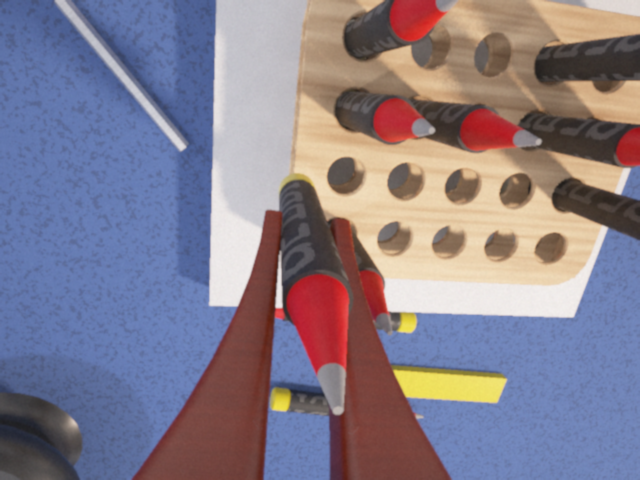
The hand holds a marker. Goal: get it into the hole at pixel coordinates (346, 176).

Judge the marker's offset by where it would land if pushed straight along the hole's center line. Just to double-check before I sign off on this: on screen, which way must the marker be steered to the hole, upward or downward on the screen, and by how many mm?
Upward, 0.9 mm
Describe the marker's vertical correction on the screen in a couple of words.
Move it up
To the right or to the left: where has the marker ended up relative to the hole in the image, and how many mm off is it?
To the left, 19.6 mm
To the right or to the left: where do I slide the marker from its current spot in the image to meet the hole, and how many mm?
To the right, 19.6 mm
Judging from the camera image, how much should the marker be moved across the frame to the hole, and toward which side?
19.6 mm toward the right
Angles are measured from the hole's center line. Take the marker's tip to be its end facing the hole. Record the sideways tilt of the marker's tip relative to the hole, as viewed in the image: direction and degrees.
Right, 2°
